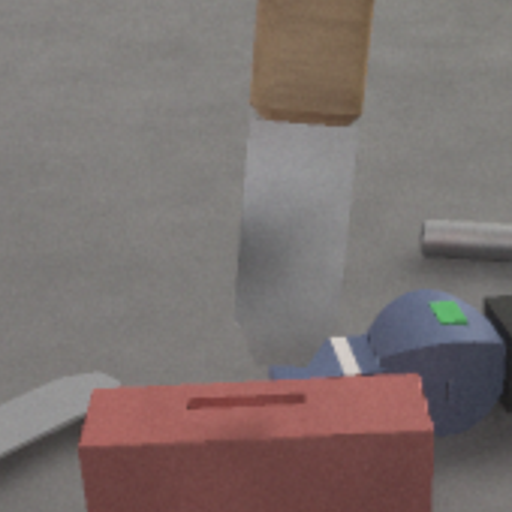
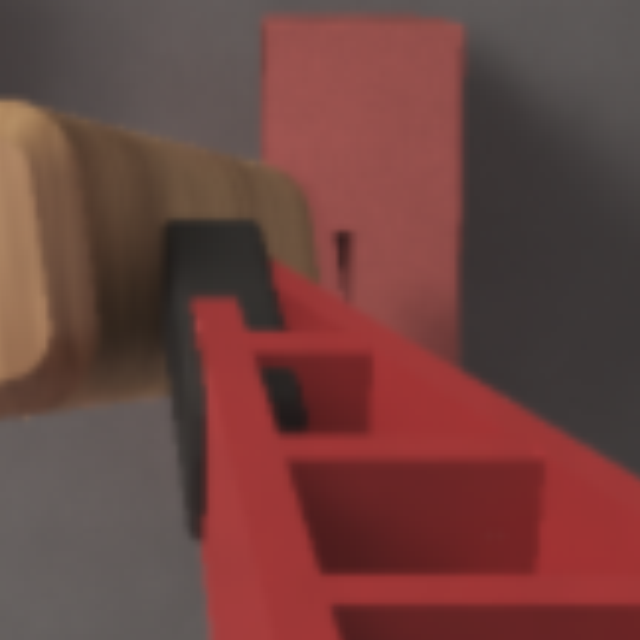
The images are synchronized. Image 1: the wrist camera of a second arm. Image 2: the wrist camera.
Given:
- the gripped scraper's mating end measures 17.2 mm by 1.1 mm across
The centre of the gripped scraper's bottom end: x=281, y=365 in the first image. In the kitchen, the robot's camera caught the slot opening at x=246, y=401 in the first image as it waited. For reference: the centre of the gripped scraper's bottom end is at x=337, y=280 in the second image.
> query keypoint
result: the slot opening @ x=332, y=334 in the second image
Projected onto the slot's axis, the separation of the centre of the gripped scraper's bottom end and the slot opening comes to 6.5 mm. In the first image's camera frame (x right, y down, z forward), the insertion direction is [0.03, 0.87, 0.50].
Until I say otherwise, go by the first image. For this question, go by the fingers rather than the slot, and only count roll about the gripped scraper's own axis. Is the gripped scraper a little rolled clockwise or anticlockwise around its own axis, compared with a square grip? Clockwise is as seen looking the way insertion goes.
Anticlockwise

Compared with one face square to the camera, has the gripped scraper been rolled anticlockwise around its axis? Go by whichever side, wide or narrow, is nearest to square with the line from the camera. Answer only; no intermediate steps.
Yes

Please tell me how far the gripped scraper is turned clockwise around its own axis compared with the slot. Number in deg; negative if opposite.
-9.0

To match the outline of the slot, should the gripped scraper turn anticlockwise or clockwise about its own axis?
Clockwise

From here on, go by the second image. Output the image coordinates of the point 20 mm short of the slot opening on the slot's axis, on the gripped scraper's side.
x=338, y=368

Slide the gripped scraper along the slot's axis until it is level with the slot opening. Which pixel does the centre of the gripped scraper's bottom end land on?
x=335, y=271

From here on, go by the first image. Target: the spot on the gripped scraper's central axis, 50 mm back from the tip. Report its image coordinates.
x=310, y=48

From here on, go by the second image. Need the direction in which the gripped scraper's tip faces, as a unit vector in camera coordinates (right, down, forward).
[0.31, 0.06, 0.95]

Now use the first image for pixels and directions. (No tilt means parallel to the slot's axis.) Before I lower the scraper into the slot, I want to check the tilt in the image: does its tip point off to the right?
No

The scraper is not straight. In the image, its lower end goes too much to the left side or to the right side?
left

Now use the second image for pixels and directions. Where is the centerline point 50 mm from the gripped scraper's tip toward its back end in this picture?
x=209, y=274

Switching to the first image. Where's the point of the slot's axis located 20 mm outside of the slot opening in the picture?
x=239, y=291

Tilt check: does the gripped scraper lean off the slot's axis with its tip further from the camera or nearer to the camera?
Nearer

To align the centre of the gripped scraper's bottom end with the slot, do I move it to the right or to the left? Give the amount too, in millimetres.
Left, 6.0 mm

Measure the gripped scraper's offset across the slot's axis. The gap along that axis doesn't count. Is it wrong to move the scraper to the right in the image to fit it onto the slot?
Yes

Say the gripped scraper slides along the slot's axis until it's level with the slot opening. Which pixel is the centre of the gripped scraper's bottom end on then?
x=283, y=400

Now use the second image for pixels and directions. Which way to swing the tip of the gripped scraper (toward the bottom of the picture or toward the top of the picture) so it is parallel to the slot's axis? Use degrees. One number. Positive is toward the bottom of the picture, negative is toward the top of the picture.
-7.7

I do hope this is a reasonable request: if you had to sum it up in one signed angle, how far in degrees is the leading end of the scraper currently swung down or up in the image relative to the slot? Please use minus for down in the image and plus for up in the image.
-7.7°
